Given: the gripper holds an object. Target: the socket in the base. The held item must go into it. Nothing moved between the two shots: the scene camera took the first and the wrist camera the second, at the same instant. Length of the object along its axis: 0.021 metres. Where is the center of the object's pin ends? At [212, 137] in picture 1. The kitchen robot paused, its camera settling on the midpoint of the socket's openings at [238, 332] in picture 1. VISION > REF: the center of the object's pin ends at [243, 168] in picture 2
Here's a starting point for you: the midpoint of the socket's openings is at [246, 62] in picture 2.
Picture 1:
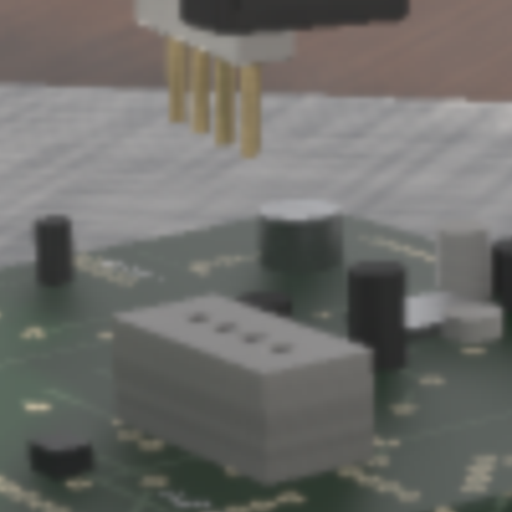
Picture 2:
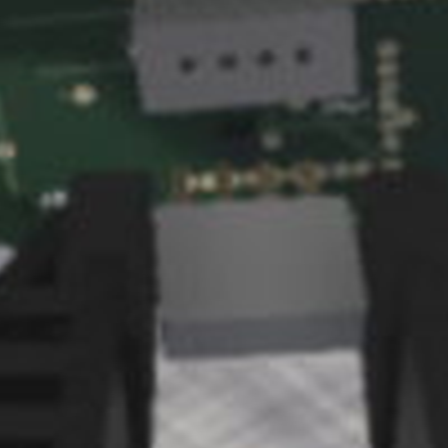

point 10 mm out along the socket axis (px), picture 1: [233, 197]
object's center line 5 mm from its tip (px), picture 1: [212, 69]
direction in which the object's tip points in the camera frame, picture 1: [0.03, 0.96, 0.29]
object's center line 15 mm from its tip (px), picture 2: [258, 285]
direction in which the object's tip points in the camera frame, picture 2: [-0.09, -0.61, 0.79]
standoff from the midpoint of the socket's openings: 1.4 cm
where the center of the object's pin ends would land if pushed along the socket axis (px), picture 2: [240, 73]
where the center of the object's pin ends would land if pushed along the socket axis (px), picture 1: [220, 333]
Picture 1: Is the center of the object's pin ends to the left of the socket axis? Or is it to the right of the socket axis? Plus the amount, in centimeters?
0.1 cm left
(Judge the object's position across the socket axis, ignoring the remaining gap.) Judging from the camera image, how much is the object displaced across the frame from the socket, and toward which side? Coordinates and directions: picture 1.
1 mm toward the left
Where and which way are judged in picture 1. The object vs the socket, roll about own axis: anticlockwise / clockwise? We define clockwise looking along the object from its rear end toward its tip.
clockwise
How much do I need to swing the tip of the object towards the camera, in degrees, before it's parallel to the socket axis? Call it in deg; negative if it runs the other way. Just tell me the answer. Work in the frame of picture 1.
3
